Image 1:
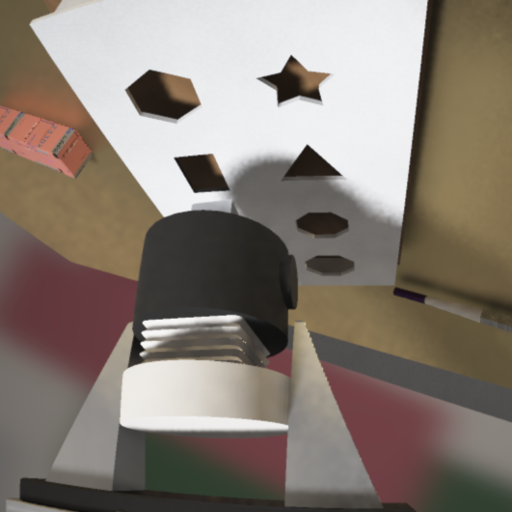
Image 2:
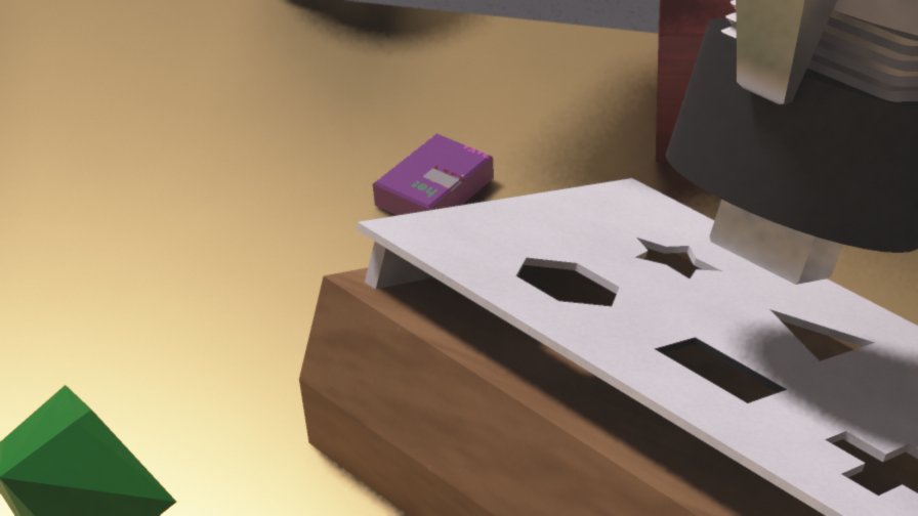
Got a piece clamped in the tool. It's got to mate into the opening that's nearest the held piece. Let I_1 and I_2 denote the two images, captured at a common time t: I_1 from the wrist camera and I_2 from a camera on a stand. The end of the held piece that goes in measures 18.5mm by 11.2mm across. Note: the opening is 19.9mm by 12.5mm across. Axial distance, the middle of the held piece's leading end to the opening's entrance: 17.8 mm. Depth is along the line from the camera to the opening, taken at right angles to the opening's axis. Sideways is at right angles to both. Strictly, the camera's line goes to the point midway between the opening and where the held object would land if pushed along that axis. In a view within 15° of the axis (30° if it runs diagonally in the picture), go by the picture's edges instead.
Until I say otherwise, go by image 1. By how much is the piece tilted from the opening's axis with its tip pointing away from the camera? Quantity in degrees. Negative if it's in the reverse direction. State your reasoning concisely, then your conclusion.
Tip at [221, 218]
50 mm back along its center line: [209, 398]
If it were straight, that would be at [200, 398]
The difference has a component of 1.0 px toward the camera
At about 0.58 px/mm, that's 1.0 / 0.58 = 1.7 mm
Its back end leans asin(1.7 / 50) = 2° that way, so its tip points away from the camera
Final answer: 2
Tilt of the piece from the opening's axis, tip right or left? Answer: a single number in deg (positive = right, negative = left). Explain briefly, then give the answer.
Tip at [221, 218]
50 mm back along its center line: [209, 398]
If it were straight, that would be at [200, 398]
The difference has a component of 7.9 px right
At about 4.02 px/mm, that's 7.9 / 4.02 = 2.0 mm
Its back end leans asin(2.0 / 50) = 2° that way, so its tip points left
Final answer: -2
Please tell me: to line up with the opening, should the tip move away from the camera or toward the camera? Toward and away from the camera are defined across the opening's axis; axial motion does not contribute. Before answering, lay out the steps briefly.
Image 1: tip at [221, 218], opening at [202, 174]
Image 2: tip at [768, 260], opening at [720, 369]
Let g be the gap along the axis, d the offset away from image 1's camera, and s the offset to the right in image 1
s ≈ 7.7 mm
In image 1 it looks 11.1 mm out along the axis: 0.83 g + 0.56 d - 0.02 s = 11.1
In image 2 it looks 20.2 mm out along the axis: 0.92 g - 0.3 d + 0.25 s = 20.2
Solving: g = 17.8 mm, d = -6.3 mm
Final answer: Away
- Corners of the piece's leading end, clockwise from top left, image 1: [193, 203], [231, 199], [246, 232], [212, 235]
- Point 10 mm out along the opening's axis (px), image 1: [197, 202]
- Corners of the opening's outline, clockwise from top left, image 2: [653, 348], [695, 336], [787, 389], [747, 403]
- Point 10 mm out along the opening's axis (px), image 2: [738, 316]
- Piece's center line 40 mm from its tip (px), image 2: [846, 37]
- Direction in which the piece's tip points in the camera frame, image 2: [-0.26, 0.91, 0.32]
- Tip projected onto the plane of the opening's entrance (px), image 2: [737, 352]
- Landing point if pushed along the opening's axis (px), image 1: [230, 166]
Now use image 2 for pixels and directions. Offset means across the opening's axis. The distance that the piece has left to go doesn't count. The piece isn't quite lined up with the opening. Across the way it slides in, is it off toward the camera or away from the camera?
away
